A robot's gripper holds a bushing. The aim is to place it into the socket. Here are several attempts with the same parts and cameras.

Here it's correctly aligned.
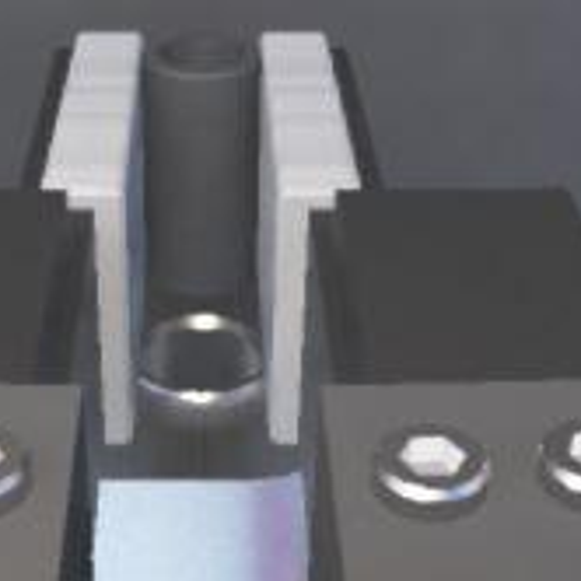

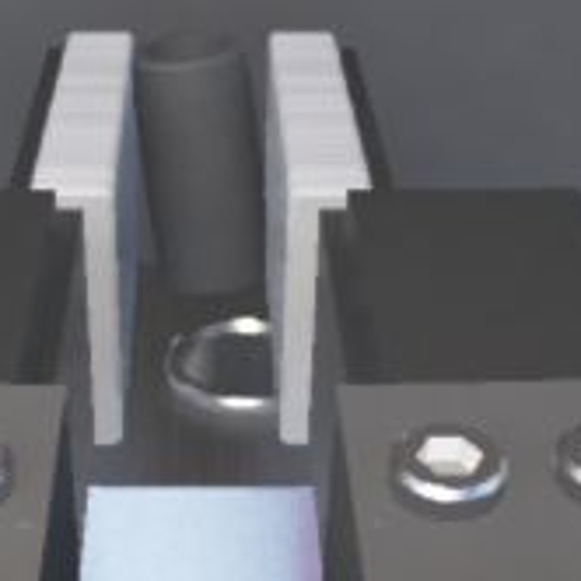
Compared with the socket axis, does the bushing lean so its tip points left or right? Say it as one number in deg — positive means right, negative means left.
7
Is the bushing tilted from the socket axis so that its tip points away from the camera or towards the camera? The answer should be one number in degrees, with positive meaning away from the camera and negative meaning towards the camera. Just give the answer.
-5
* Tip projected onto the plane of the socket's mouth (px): (214, 352)
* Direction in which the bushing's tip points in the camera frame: [0.12, 0.93, 0.36]

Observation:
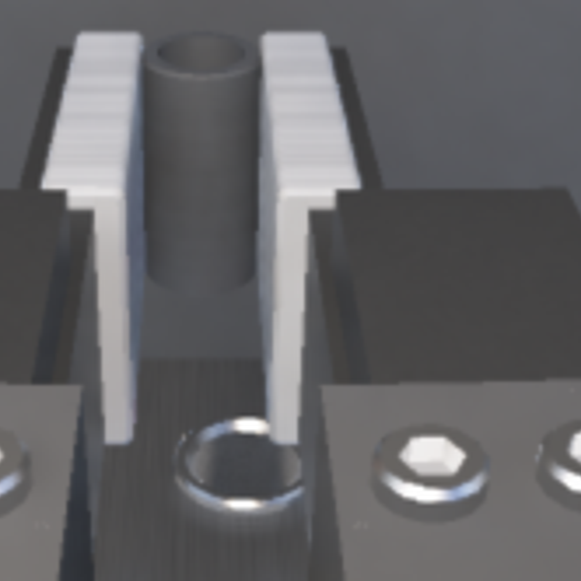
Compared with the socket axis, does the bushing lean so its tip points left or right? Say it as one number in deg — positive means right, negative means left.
0
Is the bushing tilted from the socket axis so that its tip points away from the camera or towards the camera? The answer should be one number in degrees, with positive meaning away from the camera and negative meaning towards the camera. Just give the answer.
0
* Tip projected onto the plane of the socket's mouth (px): (200, 455)
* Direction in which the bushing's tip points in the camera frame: [-0.01, 0.90, 0.44]

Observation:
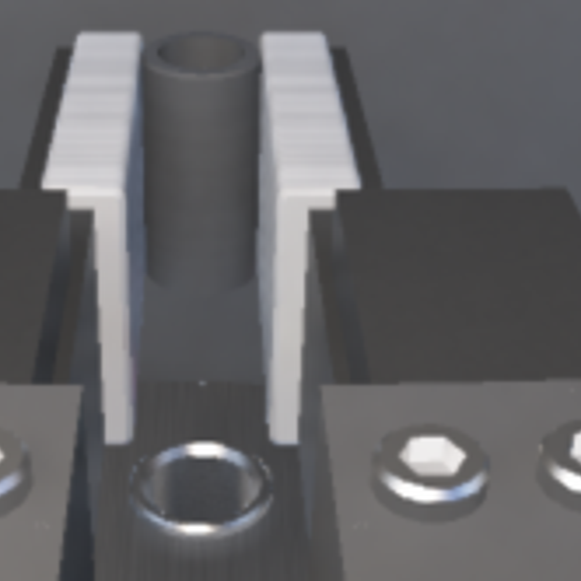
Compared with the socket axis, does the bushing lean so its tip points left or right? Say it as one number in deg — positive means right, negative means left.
0
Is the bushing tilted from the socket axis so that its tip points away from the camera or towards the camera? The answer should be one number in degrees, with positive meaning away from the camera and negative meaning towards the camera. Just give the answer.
0
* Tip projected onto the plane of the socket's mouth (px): (201, 481)
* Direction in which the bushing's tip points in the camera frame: [0.00, 0.90, 0.44]

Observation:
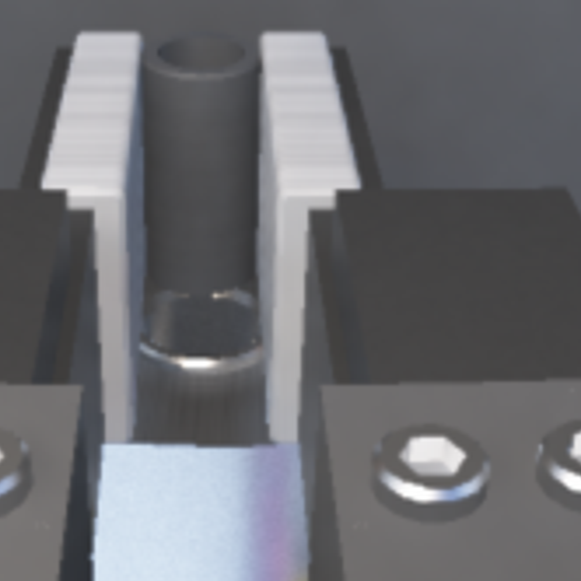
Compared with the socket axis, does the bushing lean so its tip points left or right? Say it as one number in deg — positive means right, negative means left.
0
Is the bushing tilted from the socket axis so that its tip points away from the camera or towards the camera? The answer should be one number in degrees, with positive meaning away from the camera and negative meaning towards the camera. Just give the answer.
0
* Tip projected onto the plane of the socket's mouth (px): (201, 318)
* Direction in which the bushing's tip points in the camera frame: [0.00, 0.90, 0.44]

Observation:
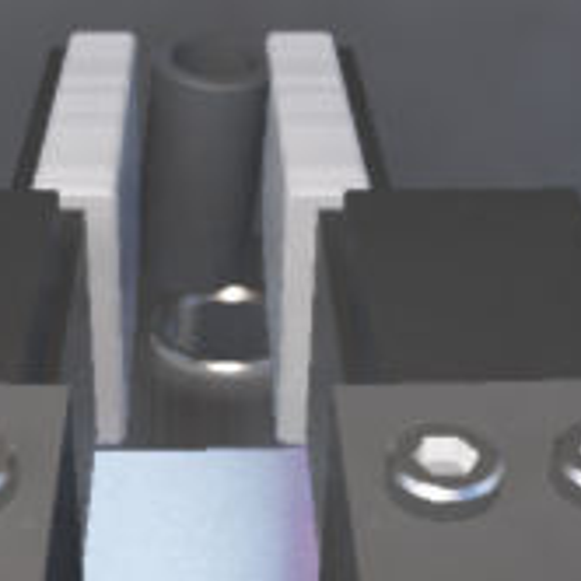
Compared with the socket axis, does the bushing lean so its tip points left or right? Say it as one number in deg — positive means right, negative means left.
-6
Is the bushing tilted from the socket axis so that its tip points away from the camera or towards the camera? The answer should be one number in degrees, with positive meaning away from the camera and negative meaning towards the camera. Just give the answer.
4
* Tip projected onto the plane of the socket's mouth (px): (189, 323)
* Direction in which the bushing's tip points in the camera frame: [-0.11, 0.86, 0.50]

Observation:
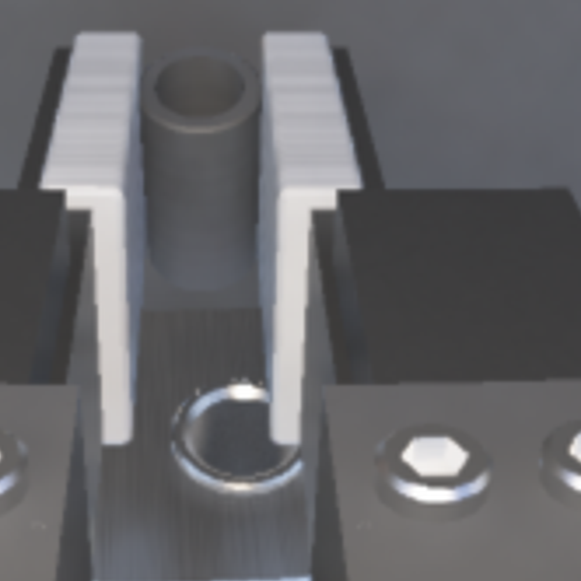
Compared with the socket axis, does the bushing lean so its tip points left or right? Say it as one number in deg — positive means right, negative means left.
1
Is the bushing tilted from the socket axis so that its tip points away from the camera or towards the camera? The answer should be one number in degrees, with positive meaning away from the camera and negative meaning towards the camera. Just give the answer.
8
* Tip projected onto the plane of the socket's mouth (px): (200, 395)
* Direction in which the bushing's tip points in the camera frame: [0.01, 0.69, 0.72]

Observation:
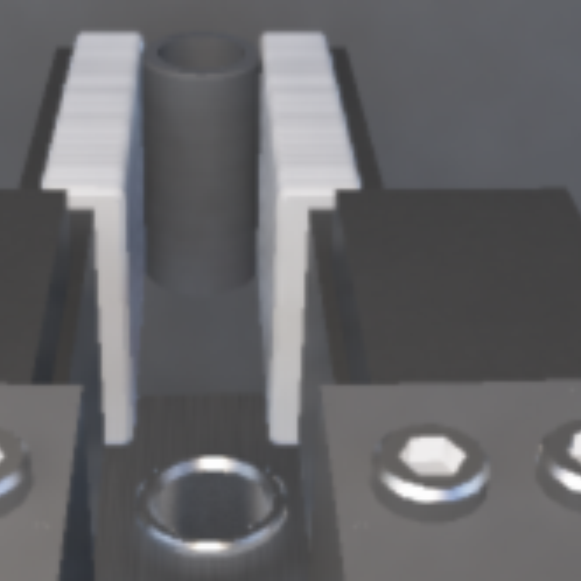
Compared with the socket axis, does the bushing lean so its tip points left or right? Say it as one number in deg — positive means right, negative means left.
-2
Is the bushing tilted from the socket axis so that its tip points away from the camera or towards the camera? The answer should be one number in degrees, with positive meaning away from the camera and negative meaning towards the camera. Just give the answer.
1
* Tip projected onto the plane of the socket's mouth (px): (209, 460)
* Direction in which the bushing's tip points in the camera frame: [0.00, 0.90, 0.44]
